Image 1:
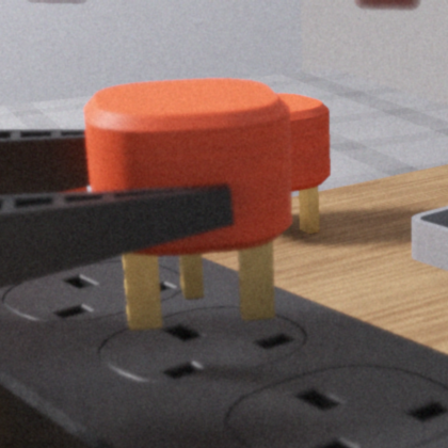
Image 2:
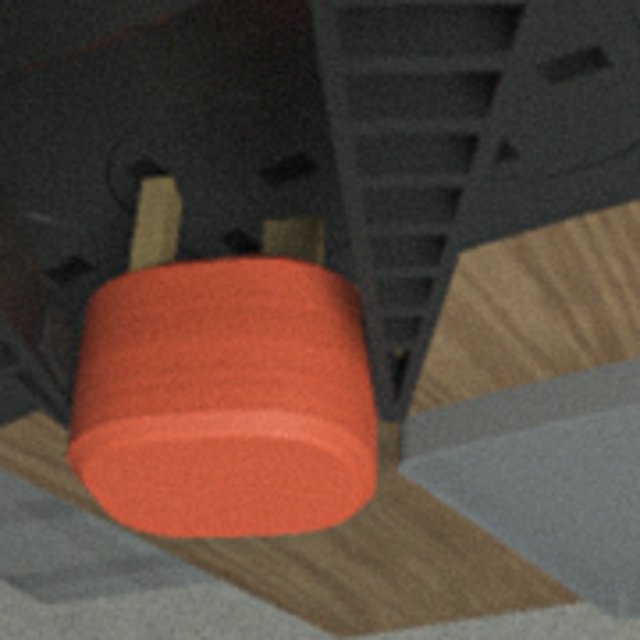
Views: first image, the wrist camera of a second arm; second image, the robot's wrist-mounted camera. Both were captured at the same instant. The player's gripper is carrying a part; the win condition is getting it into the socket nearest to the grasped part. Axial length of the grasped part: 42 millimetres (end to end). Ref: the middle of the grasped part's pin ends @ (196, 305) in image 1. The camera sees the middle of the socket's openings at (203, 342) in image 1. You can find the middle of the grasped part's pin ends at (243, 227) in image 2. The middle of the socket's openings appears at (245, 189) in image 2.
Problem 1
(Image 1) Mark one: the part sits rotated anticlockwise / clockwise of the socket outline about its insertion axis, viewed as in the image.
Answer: clockwise

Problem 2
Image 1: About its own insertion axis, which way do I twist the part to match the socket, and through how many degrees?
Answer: Counterclockwise, through 27 degrees.

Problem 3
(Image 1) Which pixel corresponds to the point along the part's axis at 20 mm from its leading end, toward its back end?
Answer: (191, 209)

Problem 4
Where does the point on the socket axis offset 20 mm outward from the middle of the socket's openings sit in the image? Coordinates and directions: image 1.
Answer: (196, 248)

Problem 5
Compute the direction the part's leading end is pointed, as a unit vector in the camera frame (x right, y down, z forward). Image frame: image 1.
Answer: [0.03, 0.91, 0.42]

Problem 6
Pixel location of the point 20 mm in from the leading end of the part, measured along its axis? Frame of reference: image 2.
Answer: (233, 345)

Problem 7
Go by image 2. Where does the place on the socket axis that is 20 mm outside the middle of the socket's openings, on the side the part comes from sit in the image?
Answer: (234, 300)

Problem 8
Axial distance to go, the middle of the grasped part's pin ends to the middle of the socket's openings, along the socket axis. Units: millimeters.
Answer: 7.8 mm

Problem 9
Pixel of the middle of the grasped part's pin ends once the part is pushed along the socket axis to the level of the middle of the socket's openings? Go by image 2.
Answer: (248, 186)

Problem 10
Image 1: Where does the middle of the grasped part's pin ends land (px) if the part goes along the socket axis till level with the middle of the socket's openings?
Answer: (199, 341)
